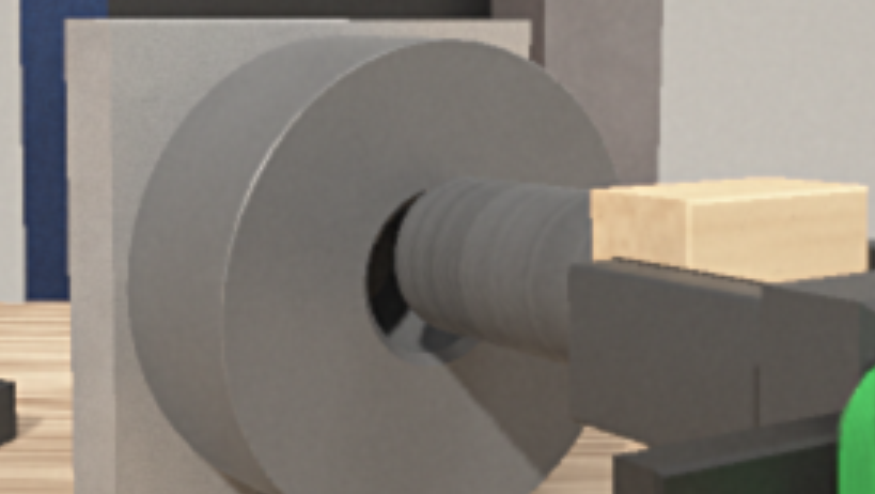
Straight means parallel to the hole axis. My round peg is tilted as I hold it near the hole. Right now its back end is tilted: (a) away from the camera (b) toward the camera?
b

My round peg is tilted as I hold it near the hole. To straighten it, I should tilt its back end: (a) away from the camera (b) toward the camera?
a

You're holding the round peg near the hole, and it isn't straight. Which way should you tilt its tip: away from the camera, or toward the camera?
toward

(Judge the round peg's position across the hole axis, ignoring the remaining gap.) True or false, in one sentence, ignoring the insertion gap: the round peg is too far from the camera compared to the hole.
False, it is not too far from the camera.

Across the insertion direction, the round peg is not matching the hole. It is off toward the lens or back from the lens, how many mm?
Toward the lens, 1.6 mm.

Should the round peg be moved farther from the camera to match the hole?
Yes

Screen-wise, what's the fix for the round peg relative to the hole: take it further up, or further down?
Take it further down on the screen.

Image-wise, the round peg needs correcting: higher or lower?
Lower

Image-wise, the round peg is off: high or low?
High
